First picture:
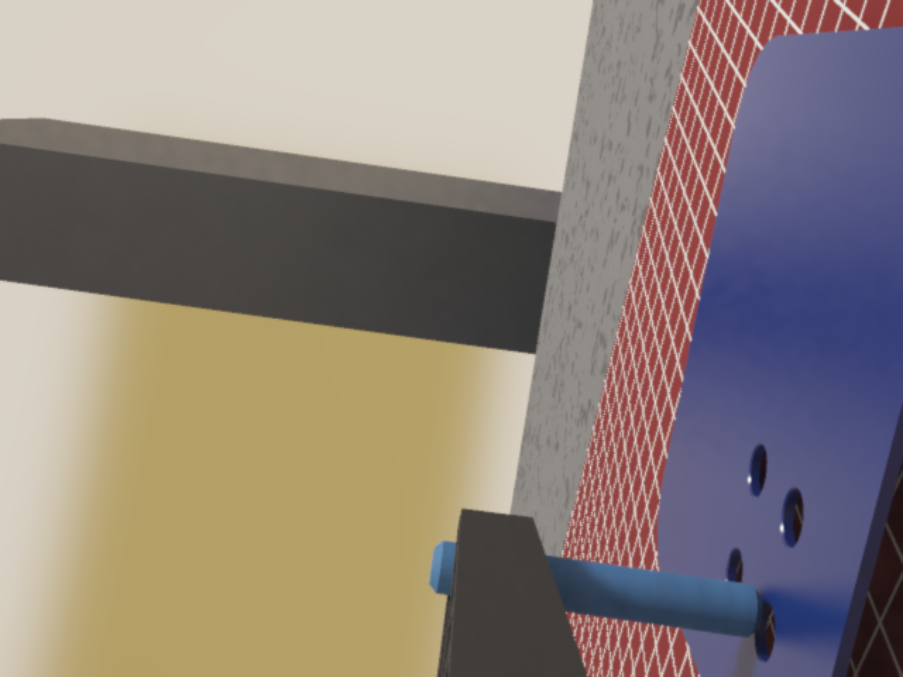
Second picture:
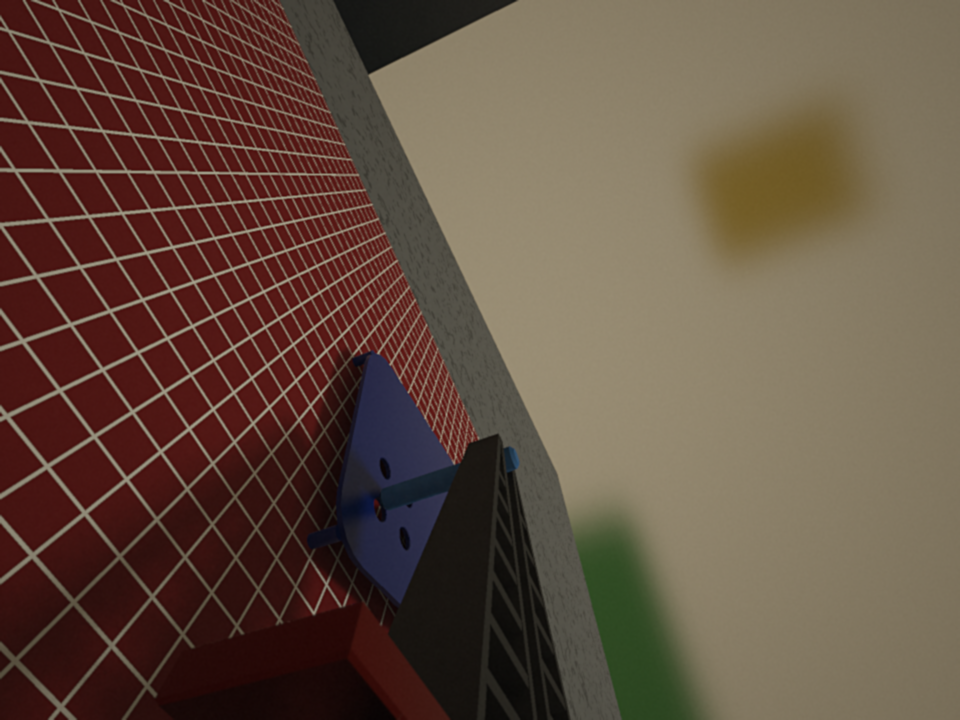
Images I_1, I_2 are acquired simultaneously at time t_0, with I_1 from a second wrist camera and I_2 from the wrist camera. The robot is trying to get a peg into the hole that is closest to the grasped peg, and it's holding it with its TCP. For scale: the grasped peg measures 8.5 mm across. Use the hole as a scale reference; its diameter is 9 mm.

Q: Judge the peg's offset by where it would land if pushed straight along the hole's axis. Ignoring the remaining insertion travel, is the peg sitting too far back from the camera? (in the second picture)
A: Yes.
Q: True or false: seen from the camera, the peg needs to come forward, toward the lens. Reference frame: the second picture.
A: True
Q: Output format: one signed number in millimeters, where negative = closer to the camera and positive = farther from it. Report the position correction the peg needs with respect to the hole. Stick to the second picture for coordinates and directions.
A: -4
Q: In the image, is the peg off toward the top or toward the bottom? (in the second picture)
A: Top
